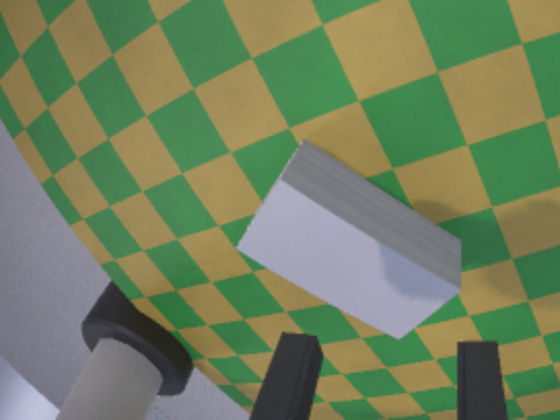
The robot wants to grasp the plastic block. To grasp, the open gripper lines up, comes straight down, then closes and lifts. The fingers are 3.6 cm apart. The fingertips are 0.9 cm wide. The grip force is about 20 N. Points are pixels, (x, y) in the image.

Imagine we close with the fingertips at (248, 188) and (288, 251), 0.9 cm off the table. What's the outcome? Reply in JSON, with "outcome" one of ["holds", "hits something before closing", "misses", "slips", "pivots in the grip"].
{"outcome": "slips"}
